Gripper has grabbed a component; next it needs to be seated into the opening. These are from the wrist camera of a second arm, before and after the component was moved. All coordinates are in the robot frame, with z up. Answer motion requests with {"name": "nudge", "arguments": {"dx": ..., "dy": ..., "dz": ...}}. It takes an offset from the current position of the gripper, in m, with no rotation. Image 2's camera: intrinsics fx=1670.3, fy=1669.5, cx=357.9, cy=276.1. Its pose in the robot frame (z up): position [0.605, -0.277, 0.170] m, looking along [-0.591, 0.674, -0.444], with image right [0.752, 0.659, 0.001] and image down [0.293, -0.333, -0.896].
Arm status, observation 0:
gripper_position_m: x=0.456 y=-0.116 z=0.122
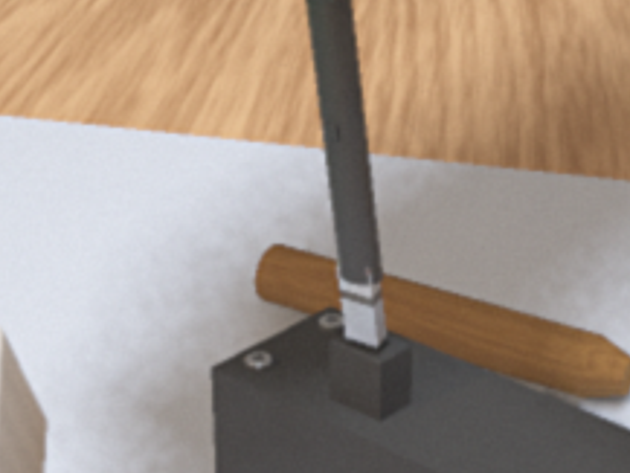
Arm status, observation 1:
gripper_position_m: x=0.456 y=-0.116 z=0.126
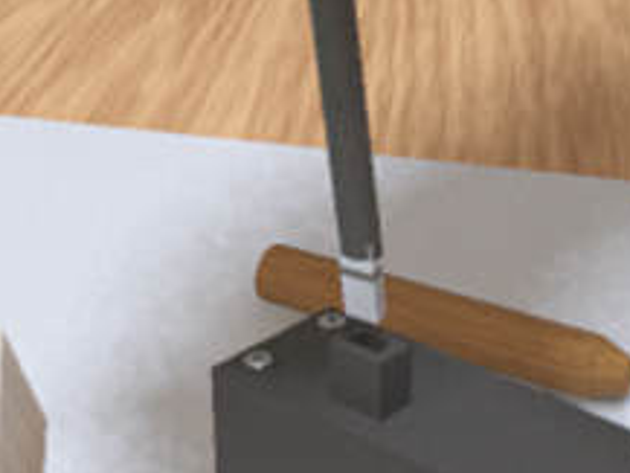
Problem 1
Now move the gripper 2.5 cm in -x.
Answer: {"name": "nudge", "arguments": {"dx": -0.025, "dy": 0.000, "dz": 0.000}}
